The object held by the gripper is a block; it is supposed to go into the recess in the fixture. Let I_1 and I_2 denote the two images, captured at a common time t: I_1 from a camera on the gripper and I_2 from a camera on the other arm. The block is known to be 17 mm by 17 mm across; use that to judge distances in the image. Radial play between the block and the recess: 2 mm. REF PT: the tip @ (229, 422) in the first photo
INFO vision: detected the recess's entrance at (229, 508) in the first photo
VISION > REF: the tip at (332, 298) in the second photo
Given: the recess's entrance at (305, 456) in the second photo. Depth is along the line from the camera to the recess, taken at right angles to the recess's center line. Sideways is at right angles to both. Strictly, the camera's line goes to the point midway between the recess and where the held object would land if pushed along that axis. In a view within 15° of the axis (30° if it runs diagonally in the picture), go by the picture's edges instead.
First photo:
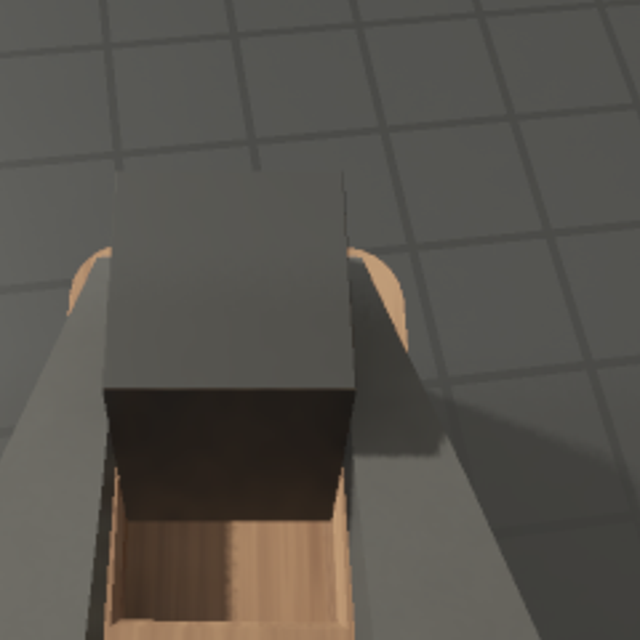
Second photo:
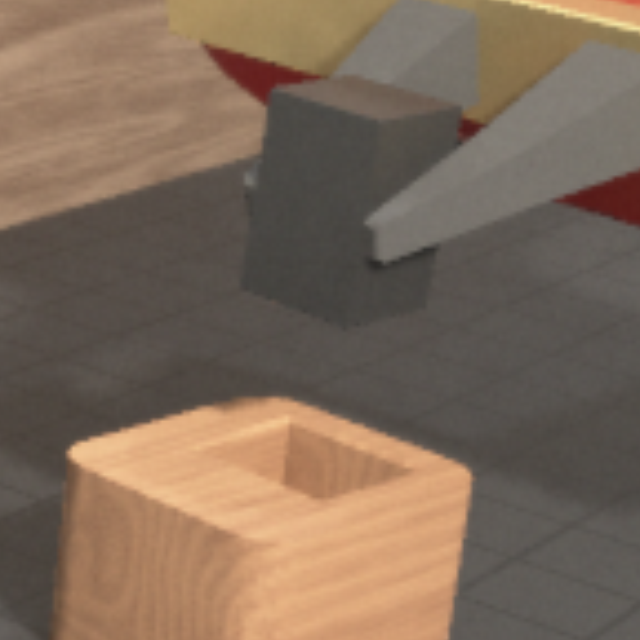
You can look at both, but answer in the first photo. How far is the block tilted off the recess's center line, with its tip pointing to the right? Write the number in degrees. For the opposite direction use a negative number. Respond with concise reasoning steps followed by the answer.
Tip at (229, 422)
20 mm back along its center line: (229, 323)
If it were straight, that would be at (238, 323)
The difference has a component of 9.4 px to the left
At about 13.26 px/mm, that's 9.4 / 13.26 = 0.7 mm
Its back end leans asin(0.7 / 20) = 2° that way, so its tip points to the right
Answer: +2
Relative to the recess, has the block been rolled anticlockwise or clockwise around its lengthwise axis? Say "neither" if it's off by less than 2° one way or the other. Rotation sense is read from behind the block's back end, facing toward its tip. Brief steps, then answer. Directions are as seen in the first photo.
Across its tip, its midline runs from (131, 422) to (327, 422)
Matched to the recess, that would run from (131, 422) to (327, 422)
So it's rolled about 0°
Answer: neither
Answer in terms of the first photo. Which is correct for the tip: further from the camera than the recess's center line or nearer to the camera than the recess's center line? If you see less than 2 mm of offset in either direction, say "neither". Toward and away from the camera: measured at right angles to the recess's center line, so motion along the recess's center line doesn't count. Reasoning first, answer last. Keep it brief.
The first photo: tip at (229, 422), recess at (229, 508)
The second photo: tip at (332, 298), recess at (305, 456)
Let g be the gap along the axis, d the offset away from the first photo's camera, and s the offset to the right in the first photo
s ≈ -0.8 mm
In the first photo it looks 6.9 mm out along the axis: 0.31 g + 0.95 d + 0.01 s = 6.9
In the second photo it looks 21.5 mm out along the axis: 0.93 g - 0.27 d + 0.23 s = 21.5
Solving: g = 23.2 mm, d = -0.3 mm
Answer: neither
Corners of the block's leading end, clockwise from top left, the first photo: (135, 331), (323, 331), (331, 522), (126, 522)
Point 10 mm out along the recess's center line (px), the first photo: (233, 473)
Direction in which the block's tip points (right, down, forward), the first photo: [0.00, 0.62, 0.79]
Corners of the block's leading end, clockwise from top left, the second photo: (239, 288), (319, 269), (426, 308), (346, 329)
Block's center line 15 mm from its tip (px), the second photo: (350, 192)
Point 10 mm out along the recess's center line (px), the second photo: (314, 388)
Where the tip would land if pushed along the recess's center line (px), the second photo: (311, 458)
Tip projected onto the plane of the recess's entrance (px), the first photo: (221, 509)
